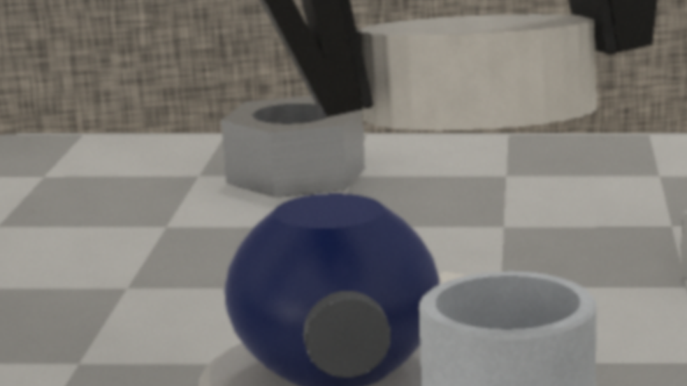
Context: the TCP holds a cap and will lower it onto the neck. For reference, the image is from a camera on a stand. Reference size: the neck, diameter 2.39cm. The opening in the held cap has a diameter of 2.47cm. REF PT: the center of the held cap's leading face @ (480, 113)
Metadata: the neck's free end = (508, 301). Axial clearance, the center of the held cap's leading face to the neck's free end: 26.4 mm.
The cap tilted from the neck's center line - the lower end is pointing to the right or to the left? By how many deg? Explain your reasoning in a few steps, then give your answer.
Lower end at (480, 113)
10 mm back along its center line: (476, 33)
If it were straight, that would be at (479, 35)
The difference has a component of 3.1 px to the left
At about 7.99 px/mm, that's 3.1 / 7.99 = 0.4 mm
Its back end leans asin(0.4 / 10) = 2° that way, so its lower end points to the right
=> 2° right

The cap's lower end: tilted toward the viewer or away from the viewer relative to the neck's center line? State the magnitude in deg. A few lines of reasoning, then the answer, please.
Lower end at (480, 113)
10 mm back along its center line: (476, 33)
If it were straight, that would be at (479, 35)
The difference has a component of 2.3 px away from the viewer
At about 1.74 px/mm, that's 2.3 / 1.74 = 1.3 mm
Its back end leans asin(1.3 / 10) = 7° that way, so its lower end points toward the viewer
=> 7° toward

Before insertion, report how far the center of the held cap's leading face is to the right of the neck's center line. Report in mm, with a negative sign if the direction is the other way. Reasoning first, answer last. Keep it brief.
Lower end at (480, 113), neck at (508, 301)
Gap along the axis ≈ 26.4 mm
Pushed straight on, it lands at (483, 305)
Its miss has a component of 24.8 px to the left
Scale that way ≈ 7.46 px/mm
Offset = 24.8 / 7.46 = 3.3 mm
=> -3.3

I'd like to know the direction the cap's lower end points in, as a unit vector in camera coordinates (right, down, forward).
[0.04, 0.96, 0.27]

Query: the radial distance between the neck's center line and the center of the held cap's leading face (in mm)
3.5
